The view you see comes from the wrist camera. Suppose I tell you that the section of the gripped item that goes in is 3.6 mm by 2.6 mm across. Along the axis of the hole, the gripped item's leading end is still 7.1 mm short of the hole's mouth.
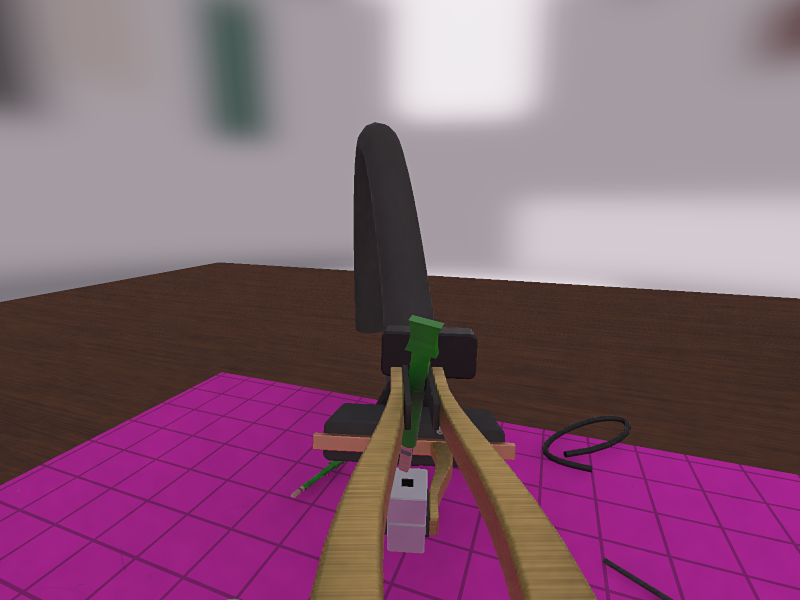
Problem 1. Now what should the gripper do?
Swing the gripped item's tail end 5.8° to the left and 3.4° toward the viewer, pivoting on its leading end. Roll it 16.3° anticlockwise, as seen from its tail end. Move the gripped item 1.3 mm to the right. Then guide it straight in.
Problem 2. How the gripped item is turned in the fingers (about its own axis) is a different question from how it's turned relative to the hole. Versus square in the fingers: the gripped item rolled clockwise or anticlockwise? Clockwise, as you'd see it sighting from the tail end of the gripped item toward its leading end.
clockwise
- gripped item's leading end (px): (404, 469)
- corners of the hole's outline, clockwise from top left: (402, 478), (413, 479), (412, 486), (401, 485)
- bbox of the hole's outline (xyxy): [401, 478, 413, 486]
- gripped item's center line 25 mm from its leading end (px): (412, 413)
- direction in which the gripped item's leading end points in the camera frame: [-0.10, 0.90, 0.43]
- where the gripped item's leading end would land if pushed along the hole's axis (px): (403, 482)
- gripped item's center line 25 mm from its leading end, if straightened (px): (404, 416)
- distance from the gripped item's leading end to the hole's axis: 1.3 mm
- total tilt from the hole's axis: 6.7°
